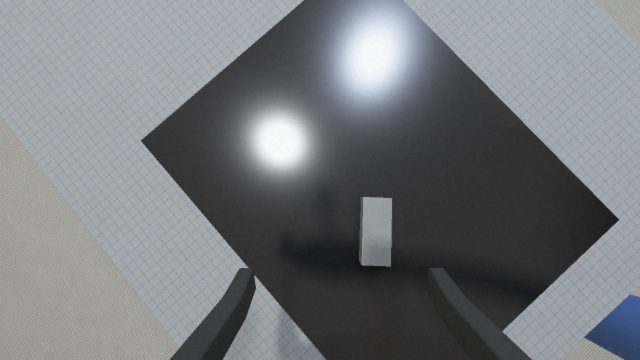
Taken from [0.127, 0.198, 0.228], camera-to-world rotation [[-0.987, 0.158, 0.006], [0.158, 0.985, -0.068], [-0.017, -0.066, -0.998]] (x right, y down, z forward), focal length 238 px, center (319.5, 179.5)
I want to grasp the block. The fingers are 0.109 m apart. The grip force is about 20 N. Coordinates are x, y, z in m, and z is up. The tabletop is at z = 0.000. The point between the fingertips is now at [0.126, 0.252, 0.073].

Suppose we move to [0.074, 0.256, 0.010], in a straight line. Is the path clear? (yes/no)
yes

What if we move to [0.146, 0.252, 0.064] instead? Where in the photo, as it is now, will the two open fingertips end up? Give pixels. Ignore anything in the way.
[229, 279] and [391, 279]

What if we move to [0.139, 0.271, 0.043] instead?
[252, 293] and [396, 293]

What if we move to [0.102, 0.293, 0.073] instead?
[301, 340] and [477, 341]
